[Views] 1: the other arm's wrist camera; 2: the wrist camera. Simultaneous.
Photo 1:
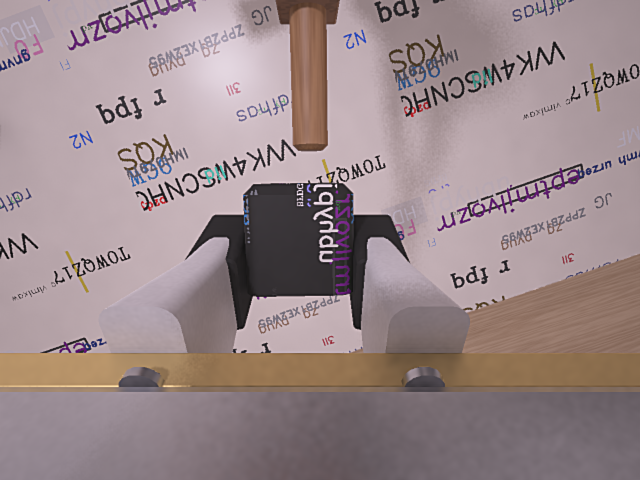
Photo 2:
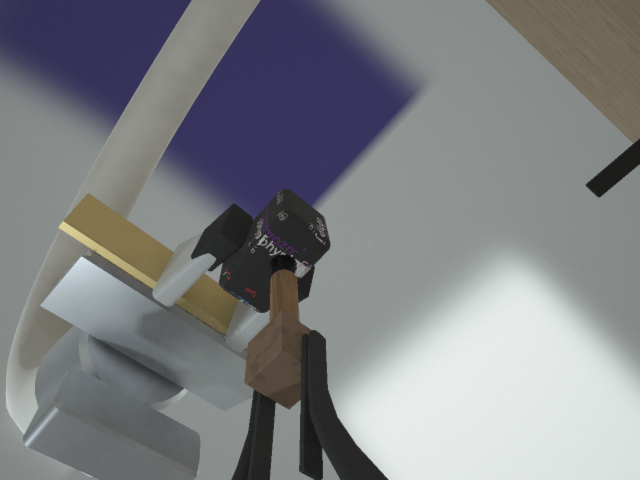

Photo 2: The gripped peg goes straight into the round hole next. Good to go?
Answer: Yes. It's lined up and straight, so slide it straight in.
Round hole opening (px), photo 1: (310, 183)
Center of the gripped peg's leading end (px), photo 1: (310, 150)
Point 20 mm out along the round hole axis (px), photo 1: (309, 102)
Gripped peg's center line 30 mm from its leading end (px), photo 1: (308, 23)
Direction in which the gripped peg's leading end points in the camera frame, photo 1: [0.01, 0.99, 0.17]
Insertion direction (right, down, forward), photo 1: [0.01, 0.99, 0.17]
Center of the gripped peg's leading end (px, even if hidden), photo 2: (283, 279)
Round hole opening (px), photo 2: (283, 266)
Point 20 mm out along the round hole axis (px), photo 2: (284, 297)
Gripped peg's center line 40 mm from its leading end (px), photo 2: (285, 356)
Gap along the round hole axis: 0.8 cm
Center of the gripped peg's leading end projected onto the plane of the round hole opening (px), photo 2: (283, 267)
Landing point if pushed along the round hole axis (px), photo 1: (310, 183)
